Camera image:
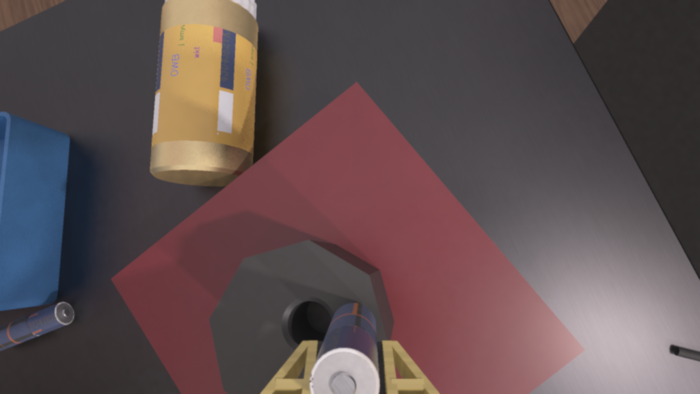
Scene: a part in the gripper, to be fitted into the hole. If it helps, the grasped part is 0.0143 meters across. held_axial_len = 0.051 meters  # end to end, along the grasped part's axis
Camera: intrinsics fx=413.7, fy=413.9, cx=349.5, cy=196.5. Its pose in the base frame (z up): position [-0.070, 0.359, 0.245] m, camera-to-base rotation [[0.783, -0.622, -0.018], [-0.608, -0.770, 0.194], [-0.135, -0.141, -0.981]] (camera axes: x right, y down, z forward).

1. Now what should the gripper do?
Tilt the part's tail end 5° to the left and 4° toward the top of the picture, pivoting on its tip. Move the part 16 mm to the left and 1 mm toward the bottom of the picture. Then slide it straight in.
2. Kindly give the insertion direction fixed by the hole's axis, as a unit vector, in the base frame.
[0.00, 0.00, -1.00]
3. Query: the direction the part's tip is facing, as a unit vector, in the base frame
[-0.02, 0.11, -0.99]
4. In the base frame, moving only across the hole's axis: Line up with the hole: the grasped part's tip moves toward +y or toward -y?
+y
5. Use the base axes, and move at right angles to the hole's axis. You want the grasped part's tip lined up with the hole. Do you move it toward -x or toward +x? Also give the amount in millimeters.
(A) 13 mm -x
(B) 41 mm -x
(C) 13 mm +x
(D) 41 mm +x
A
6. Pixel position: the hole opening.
(308, 325)
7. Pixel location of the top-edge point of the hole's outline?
(308, 301)
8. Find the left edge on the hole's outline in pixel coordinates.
(286, 324)
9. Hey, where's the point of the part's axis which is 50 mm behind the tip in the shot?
(344, 384)
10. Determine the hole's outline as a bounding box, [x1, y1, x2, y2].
[286, 301, 331, 349]
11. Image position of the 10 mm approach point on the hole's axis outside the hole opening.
(301, 330)
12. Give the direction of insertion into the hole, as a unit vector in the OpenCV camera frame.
[0.13, 0.14, 0.98]
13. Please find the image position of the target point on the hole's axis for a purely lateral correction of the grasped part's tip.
(306, 326)
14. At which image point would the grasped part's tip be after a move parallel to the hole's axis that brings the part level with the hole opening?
(354, 323)
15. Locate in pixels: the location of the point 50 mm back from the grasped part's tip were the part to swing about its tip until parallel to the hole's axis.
(322, 364)
